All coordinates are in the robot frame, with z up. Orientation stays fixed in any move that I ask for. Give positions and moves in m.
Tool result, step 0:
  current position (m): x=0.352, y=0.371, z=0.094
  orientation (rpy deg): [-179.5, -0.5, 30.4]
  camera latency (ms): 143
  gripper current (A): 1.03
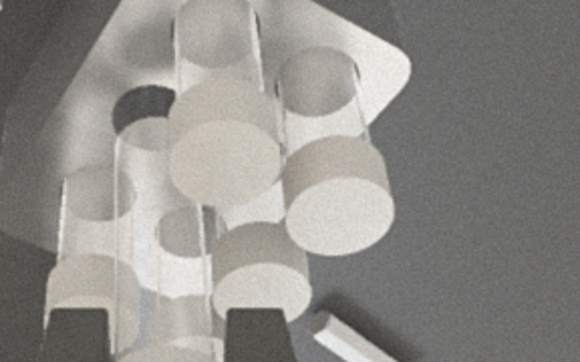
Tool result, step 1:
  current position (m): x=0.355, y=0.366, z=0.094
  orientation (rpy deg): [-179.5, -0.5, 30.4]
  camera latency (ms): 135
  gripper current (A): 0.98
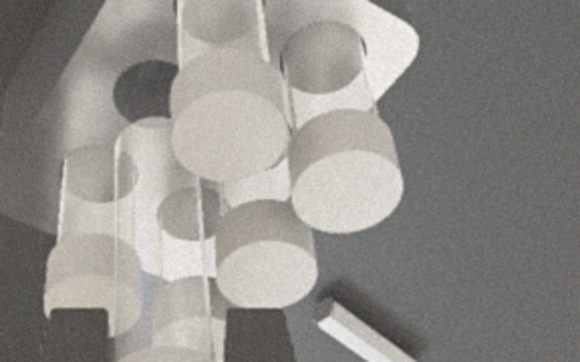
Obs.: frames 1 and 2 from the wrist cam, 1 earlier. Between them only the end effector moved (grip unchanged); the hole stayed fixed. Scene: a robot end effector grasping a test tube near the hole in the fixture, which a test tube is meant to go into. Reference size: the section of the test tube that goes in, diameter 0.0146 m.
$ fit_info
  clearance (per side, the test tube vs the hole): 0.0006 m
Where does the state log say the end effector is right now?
x=0.355, y=0.366, z=0.094

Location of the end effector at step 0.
x=0.352, y=0.371, z=0.094
